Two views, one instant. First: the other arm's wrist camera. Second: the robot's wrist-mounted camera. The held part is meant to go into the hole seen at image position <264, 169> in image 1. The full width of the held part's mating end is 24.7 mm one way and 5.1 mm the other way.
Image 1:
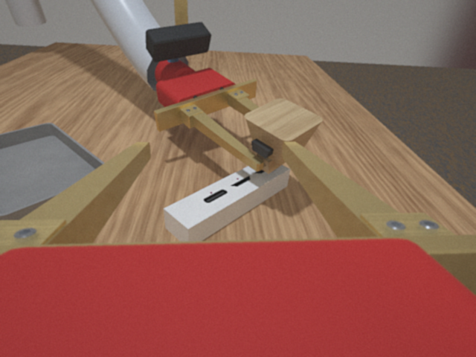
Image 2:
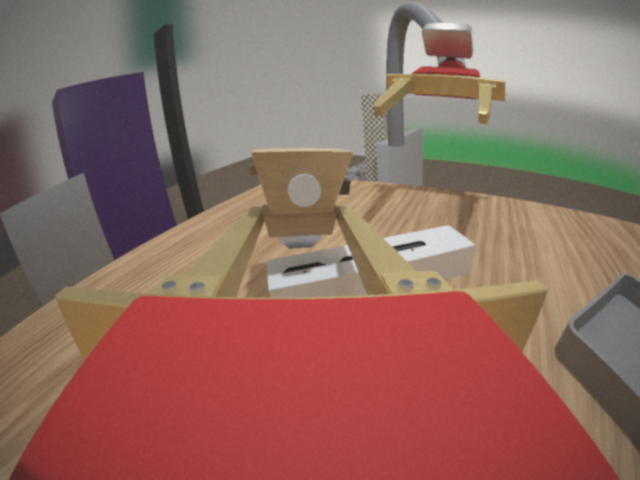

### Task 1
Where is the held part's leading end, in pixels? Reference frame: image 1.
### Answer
[275, 169]
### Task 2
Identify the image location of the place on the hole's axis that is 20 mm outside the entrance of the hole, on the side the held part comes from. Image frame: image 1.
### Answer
[267, 151]
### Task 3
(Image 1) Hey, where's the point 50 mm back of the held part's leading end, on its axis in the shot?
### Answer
[282, 124]
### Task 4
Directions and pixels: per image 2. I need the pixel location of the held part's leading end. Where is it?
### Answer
[299, 247]
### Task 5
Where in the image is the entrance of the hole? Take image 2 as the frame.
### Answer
[303, 267]
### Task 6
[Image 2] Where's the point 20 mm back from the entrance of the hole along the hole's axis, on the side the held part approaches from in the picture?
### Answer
[299, 235]
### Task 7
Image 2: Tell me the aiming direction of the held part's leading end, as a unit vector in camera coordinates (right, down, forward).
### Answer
[-0.01, 0.94, 0.35]
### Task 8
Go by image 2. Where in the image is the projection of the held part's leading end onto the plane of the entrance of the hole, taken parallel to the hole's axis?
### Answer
[301, 256]
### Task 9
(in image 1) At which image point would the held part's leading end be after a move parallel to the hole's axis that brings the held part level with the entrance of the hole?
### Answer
[274, 174]
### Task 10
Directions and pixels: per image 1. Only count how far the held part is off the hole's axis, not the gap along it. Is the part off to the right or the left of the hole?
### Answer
It's off to the right.
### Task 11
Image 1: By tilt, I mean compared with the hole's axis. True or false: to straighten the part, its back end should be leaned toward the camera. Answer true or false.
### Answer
false
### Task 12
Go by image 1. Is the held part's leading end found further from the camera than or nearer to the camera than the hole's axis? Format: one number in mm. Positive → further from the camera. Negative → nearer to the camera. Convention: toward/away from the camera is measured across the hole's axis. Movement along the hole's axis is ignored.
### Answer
-7.3
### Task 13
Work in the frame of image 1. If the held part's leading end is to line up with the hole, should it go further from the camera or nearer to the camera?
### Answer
further
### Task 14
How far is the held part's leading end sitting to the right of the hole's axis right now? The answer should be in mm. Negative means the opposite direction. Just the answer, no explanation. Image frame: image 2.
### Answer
-0.5
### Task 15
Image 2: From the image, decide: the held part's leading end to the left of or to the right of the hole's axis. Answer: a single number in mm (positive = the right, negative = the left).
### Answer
-0.5
